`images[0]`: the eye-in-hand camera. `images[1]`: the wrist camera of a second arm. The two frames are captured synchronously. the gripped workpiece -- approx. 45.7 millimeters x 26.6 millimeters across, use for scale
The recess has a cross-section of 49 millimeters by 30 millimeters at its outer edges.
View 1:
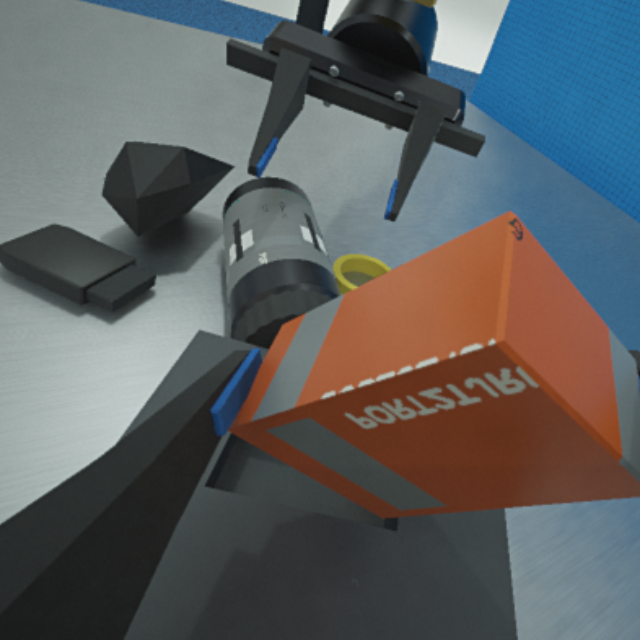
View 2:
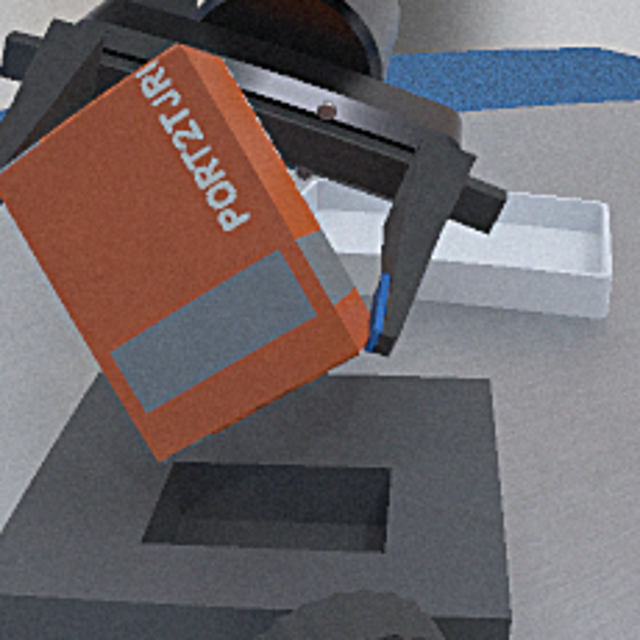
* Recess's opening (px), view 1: (319, 456)
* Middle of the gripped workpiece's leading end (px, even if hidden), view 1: (330, 422)
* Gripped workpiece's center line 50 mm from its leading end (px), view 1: (502, 375)
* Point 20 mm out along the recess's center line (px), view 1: (336, 410)
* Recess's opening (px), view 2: (271, 503)
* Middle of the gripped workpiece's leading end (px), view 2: (272, 394)
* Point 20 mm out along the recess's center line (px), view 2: (265, 420)
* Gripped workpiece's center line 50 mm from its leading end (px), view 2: (146, 180)
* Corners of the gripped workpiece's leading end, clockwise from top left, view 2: (165, 462), (202, 427), (375, 331), (358, 355)
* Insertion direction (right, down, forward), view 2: [-0.01, 0.80, 0.60]
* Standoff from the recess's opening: 22.7 mm
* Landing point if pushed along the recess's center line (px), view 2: (278, 487)
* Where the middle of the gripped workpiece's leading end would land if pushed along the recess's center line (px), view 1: (310, 475)
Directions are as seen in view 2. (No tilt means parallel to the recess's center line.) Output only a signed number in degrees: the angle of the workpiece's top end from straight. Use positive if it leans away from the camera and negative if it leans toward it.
23
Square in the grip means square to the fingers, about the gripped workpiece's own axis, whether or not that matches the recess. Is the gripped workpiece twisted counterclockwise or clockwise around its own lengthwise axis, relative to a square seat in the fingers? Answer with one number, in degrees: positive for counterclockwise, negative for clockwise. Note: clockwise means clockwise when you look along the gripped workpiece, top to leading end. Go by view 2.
-16
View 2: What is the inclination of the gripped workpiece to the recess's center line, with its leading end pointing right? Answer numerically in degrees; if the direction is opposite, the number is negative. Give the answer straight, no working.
27
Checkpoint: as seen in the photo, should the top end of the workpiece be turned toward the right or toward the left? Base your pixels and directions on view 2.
right
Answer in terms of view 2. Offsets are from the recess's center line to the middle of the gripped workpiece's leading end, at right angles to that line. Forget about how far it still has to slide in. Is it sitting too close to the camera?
No
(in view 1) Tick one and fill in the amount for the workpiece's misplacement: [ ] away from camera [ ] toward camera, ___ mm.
Toward camera, 6.0 mm
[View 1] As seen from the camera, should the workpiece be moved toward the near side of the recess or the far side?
far
